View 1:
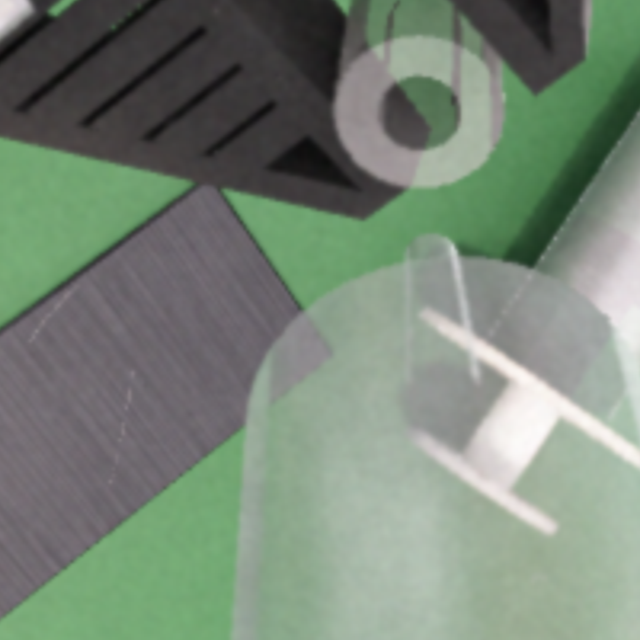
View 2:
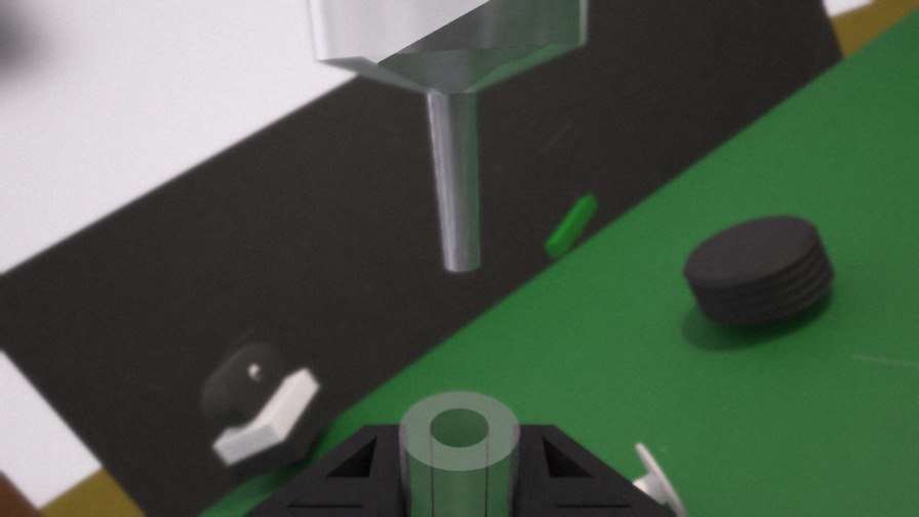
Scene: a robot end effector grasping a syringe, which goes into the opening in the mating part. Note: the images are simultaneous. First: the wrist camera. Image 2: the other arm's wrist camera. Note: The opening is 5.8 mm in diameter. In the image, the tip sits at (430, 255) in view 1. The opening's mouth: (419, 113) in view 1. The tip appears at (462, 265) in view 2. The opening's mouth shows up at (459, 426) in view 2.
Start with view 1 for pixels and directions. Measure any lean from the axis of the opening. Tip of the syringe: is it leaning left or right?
Left.

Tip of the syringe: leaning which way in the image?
Left

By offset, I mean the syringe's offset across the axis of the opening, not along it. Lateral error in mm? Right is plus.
1.1 mm

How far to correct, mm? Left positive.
1.1 mm

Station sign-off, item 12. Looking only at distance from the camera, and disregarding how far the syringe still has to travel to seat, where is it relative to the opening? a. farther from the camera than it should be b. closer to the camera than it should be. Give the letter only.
a

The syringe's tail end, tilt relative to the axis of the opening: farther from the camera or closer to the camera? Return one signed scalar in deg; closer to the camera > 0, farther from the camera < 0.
+1
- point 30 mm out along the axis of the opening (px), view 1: (406, 358)
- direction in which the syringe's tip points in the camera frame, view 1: [-0.09, -0.48, 0.87]
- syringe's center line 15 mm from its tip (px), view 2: (451, 92)
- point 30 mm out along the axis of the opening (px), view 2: (459, 112)
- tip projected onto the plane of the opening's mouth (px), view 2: (462, 414)
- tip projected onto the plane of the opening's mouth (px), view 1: (434, 135)

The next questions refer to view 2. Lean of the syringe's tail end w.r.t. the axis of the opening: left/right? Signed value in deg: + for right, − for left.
-3
